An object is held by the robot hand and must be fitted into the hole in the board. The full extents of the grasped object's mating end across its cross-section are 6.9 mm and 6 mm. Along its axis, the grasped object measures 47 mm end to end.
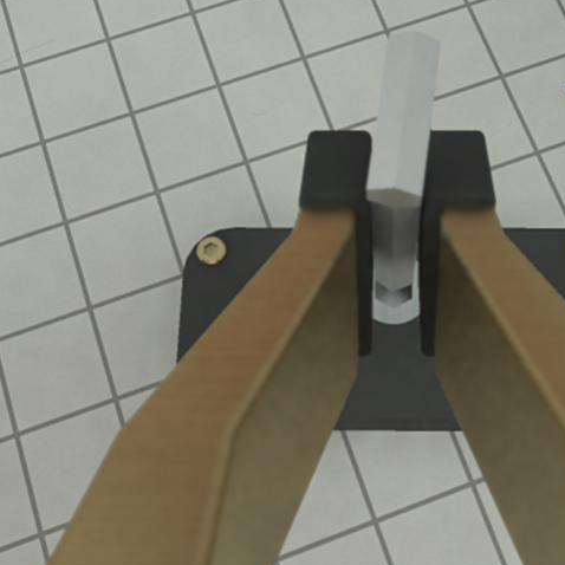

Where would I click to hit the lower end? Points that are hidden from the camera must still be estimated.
[394, 271]
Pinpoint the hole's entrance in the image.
[393, 288]
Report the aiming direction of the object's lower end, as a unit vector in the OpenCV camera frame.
[0.00, 0.29, 0.96]
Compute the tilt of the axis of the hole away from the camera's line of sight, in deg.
17
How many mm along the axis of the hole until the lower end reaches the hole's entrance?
24.1 mm
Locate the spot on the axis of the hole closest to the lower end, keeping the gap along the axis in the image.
[395, 242]
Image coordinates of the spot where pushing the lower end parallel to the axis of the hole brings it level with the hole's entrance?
[393, 313]
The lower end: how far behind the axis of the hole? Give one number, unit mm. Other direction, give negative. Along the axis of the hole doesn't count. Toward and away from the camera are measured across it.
-4.7
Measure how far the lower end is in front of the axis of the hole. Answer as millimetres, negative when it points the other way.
4.7
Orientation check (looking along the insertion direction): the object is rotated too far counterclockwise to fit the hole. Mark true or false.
False
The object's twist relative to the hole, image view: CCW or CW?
CW
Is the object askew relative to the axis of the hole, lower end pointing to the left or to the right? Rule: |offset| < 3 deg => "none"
none
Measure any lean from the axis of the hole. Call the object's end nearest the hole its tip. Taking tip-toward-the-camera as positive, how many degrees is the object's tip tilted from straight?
-3 degrees
